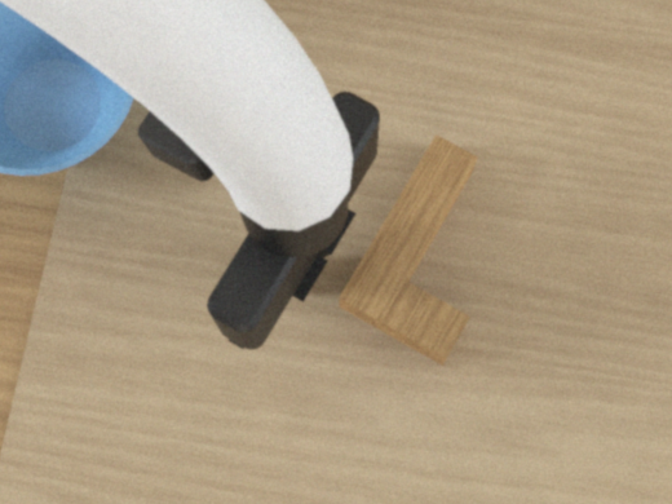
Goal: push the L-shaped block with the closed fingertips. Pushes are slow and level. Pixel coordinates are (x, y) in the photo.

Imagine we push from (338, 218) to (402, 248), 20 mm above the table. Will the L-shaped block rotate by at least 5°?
No
